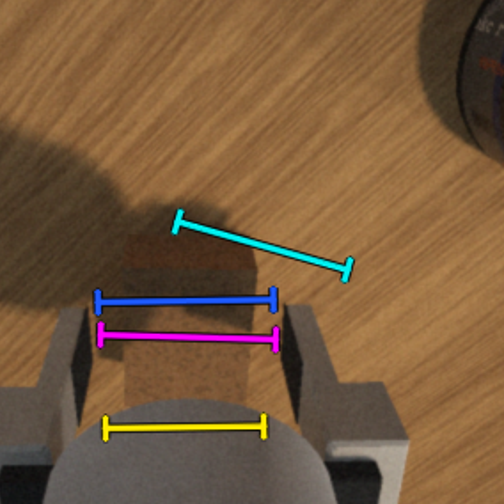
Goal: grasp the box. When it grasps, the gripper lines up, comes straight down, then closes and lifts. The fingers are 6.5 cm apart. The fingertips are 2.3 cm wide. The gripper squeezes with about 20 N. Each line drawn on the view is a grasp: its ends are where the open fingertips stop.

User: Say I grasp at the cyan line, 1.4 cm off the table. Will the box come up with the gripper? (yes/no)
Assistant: no
